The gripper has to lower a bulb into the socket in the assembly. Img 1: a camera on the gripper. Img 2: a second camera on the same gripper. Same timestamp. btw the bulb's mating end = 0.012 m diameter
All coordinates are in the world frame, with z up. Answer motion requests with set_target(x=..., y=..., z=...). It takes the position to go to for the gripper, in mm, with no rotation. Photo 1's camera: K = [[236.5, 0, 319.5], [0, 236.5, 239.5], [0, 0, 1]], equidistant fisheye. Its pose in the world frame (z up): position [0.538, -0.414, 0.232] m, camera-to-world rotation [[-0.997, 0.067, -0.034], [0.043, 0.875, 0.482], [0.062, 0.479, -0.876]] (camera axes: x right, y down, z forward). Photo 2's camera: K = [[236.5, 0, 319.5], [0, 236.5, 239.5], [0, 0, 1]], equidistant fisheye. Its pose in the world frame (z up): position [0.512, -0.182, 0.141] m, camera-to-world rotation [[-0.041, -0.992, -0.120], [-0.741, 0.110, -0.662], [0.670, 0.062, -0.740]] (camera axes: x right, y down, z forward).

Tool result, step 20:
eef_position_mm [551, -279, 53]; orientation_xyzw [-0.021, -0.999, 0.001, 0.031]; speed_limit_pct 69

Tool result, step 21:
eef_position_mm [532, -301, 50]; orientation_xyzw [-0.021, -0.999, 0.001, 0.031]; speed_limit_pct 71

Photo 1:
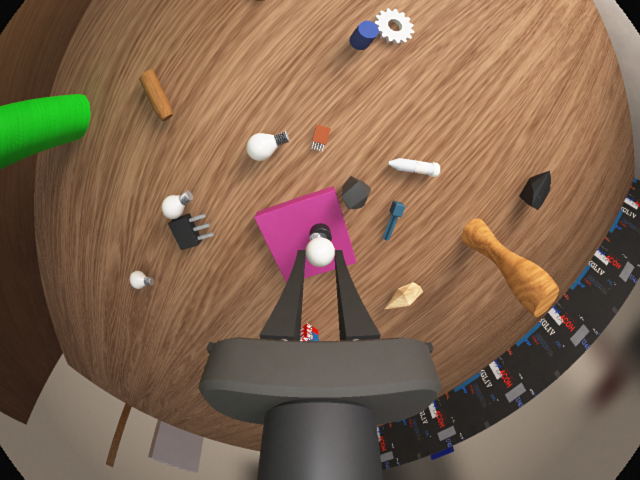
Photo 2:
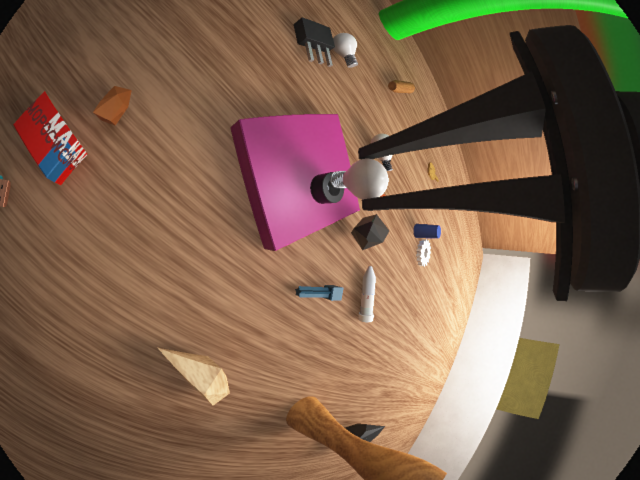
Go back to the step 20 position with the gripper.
set_target(x=551, y=-279, z=53)
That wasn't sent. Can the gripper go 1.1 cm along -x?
set_target(x=521, y=-301, z=50)
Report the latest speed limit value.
71%
